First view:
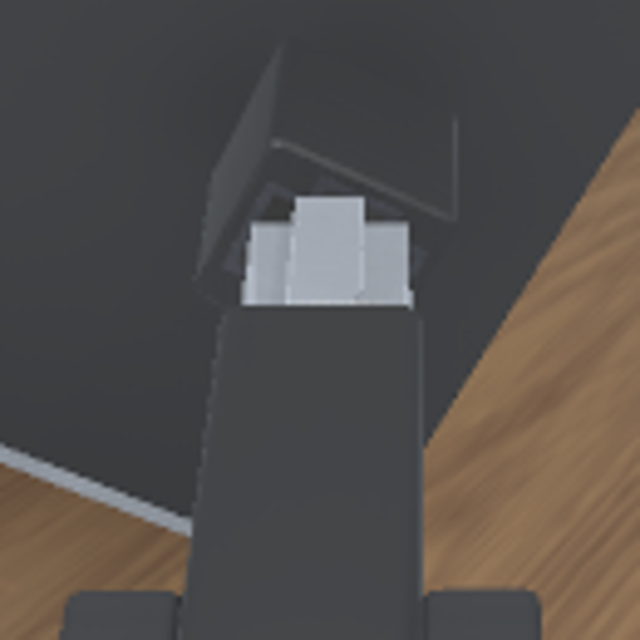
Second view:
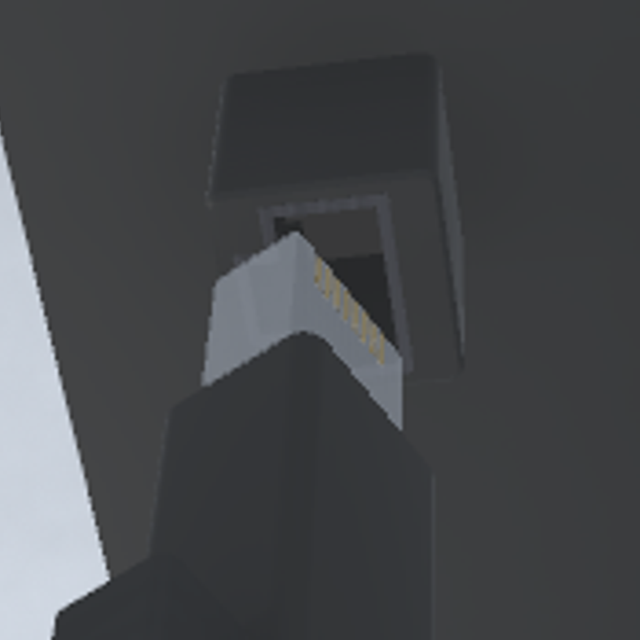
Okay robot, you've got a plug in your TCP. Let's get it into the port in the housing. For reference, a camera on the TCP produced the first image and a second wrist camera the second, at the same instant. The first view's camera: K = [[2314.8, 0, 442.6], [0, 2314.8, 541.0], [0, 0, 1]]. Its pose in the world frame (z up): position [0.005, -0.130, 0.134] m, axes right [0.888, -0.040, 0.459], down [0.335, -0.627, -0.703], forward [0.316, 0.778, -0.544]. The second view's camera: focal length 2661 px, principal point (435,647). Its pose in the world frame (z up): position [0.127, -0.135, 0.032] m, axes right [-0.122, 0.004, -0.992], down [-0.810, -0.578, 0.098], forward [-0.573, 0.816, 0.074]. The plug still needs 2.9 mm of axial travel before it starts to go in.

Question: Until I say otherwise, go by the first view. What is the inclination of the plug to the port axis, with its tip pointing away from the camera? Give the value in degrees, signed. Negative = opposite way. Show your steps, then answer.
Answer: Tip at (332,260)
30 mm back along its center line: (315,499)
If it were straight, that would be at (315,499)
The difference has a component of 0.0 px towards the camera
At about 12.34 px/mm, that's 0.0 / 12.34 = 0.0 mm
Its back end leans asin(0.0 / 30) = 0° that way
Answer: 0
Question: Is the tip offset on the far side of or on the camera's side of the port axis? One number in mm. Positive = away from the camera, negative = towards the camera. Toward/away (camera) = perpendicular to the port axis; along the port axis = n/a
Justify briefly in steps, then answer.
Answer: The first view: tip at (332,260), port at (325,259)
The second view: tip at (310,318), port at (337,291)
Let g be the gap along the axis, d the offset away from the first view's camera, and s the offset to the right in the first view
s ≈ 0.5 mm
In the first view it looks 0.1 mm out along the axis: 0.51 g + 0.86 d = 0.1
In the second view it looks 1.8 mm out along the axis: 0.5 g - 0.47 d - 0.72 s = 1.8
Solving: g = 2.8 mm, d = -1.6 mm
Answer: -1.6
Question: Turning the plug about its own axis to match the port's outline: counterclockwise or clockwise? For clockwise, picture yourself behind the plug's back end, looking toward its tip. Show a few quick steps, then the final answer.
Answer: Across its tip, its midline runs from (254,261) to (409,260)
Matched to the port, that would run from (261,229) to (401,291)
So it's rolled about 28° counterclockwise
Answer: Clockwise
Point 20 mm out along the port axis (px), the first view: (313,407)
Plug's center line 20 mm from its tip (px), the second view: (298,493)
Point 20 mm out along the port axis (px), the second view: (328,461)
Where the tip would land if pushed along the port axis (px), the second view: (311,295)
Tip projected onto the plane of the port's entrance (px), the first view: (333,241)
